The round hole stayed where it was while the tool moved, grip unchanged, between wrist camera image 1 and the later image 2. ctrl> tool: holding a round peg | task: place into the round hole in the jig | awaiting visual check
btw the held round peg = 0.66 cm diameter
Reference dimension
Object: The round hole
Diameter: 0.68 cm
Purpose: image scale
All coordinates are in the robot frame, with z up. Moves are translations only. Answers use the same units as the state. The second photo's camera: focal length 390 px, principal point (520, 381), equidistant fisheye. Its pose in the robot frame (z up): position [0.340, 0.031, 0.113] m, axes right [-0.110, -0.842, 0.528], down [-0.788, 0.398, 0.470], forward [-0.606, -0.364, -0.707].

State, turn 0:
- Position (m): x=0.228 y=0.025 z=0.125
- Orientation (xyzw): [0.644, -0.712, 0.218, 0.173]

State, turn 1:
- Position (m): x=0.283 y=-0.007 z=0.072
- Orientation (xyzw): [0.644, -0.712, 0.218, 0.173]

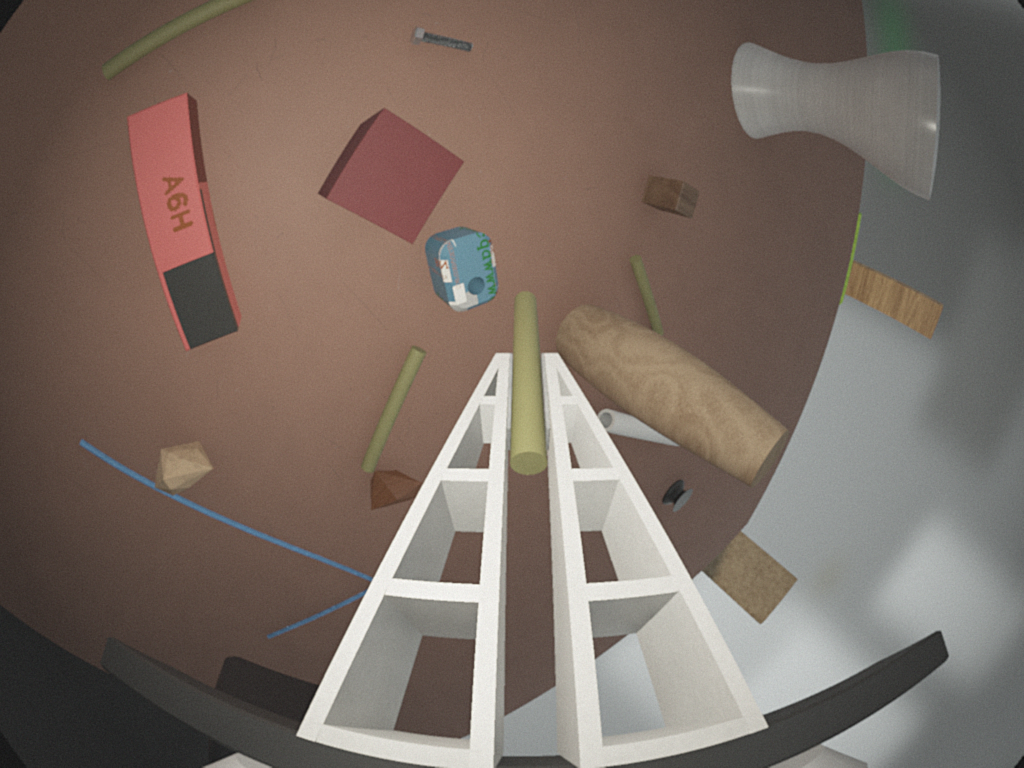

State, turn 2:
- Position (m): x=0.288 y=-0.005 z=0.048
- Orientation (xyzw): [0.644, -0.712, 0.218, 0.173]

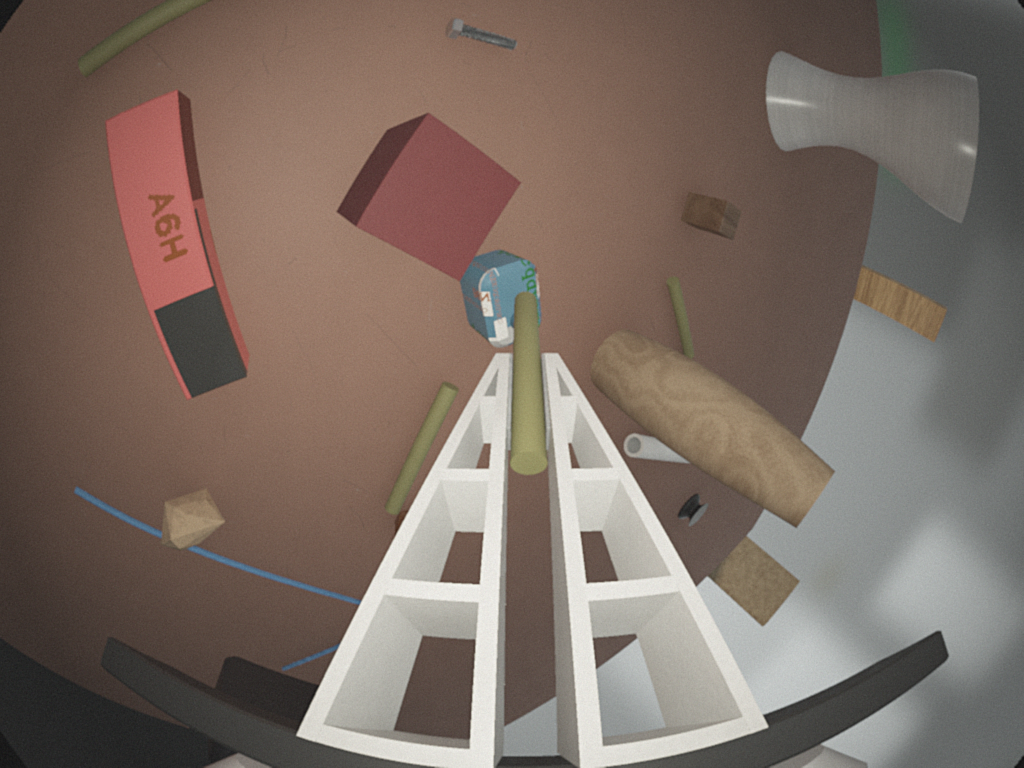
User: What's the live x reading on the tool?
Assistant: 0.288 m
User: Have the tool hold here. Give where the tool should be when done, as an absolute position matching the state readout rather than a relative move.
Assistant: x=0.288 y=-0.005 z=0.048
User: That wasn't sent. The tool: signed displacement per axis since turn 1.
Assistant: x=0.005 y=0.002 z=-0.024
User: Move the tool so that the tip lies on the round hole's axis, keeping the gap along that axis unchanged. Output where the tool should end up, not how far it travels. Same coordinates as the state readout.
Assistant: x=0.280 y=-0.004 z=0.048
